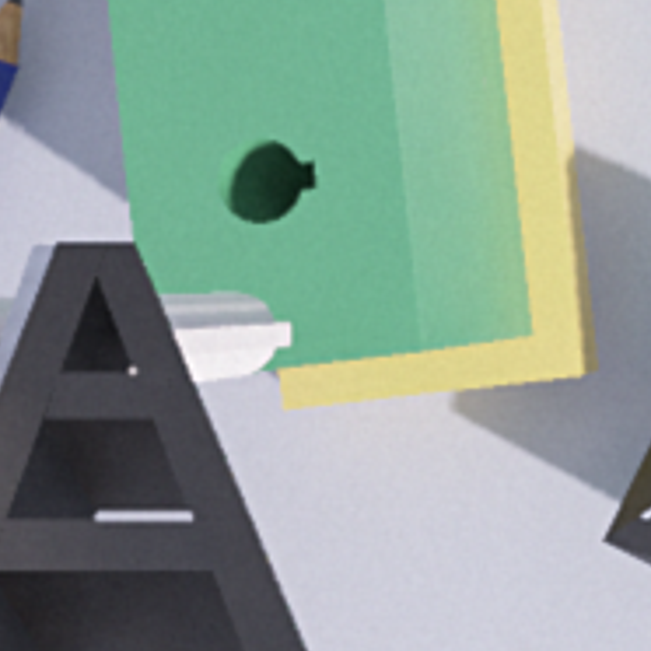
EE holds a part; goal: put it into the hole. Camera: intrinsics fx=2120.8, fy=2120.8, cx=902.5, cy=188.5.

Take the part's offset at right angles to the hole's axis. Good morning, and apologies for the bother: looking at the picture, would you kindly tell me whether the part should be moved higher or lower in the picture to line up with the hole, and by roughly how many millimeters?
Higher, by 13.8 mm
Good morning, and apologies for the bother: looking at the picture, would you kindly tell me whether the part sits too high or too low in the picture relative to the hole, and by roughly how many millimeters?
Too low, by 13.8 mm
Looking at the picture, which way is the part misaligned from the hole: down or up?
Down
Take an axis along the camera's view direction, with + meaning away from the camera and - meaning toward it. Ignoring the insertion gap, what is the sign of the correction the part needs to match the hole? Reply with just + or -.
+
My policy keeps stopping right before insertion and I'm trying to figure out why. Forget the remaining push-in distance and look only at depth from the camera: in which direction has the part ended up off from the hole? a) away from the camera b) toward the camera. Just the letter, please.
b
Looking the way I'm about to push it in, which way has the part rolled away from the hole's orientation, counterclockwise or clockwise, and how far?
Clockwise, 7°.
